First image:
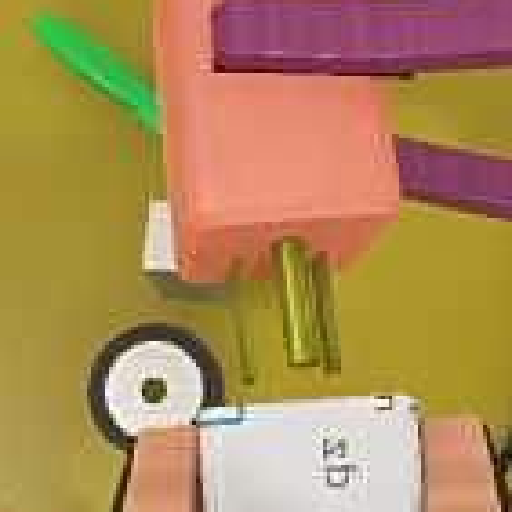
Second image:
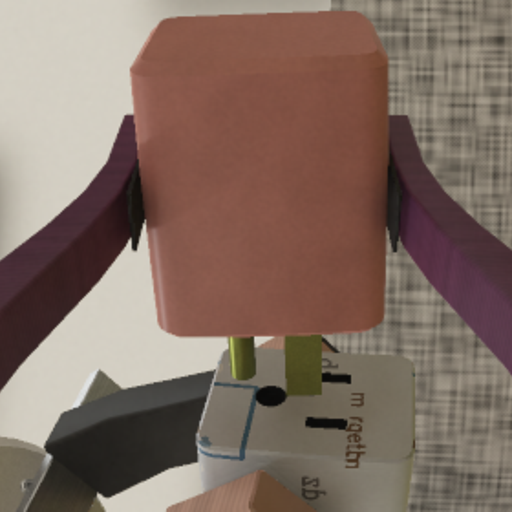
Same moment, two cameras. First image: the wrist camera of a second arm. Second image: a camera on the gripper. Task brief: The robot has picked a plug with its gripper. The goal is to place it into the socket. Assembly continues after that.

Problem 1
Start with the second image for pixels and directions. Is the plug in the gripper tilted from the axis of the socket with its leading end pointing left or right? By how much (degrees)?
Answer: 1 degree right
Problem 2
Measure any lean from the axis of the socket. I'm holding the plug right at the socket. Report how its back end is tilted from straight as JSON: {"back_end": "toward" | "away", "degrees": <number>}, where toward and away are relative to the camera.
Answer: {"back_end": "away", "degrees": 3}
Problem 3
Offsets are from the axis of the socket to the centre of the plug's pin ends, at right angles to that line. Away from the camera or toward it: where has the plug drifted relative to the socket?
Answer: Away from it
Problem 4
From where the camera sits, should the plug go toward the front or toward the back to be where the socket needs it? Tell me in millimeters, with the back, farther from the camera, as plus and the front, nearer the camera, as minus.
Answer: -1 mm
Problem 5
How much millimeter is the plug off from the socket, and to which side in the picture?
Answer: 5 mm to the left
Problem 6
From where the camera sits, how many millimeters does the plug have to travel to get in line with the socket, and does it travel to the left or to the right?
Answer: 5 mm, to the right
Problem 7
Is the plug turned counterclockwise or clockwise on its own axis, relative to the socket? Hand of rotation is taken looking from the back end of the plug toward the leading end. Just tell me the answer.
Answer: Counterclockwise
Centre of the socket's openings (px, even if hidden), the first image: (301, 415)
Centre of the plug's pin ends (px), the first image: (298, 373)
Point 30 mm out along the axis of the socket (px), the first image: (286, 224)
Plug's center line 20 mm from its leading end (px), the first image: (281, 241)
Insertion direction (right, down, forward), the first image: [0.09, 1.00, -0.02]
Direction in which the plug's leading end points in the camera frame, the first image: [0.13, 0.99, 0.01]
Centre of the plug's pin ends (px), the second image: (275, 373)
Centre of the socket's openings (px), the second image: (301, 398)
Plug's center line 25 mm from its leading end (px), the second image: (270, 260)
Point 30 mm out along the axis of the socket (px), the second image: (302, 269)
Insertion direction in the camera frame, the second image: [0.02, 0.95, 0.32]
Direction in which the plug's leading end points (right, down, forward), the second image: [0.04, 0.96, 0.28]
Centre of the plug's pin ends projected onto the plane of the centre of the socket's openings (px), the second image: (275, 395)
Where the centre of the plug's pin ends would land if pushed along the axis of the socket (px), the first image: (301, 411)
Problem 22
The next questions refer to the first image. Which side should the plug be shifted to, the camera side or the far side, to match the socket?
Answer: The far side, 5 mm.
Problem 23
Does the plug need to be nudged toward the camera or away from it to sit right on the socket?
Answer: Away from it
